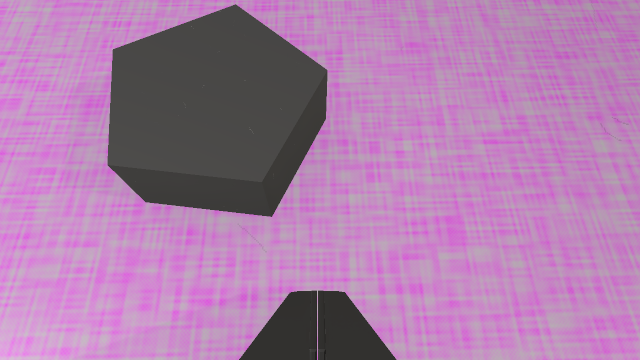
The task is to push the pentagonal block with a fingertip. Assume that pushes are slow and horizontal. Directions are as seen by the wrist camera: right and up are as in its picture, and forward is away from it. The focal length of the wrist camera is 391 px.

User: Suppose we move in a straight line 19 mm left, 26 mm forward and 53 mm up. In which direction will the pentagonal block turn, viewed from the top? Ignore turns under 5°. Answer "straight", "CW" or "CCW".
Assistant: CCW
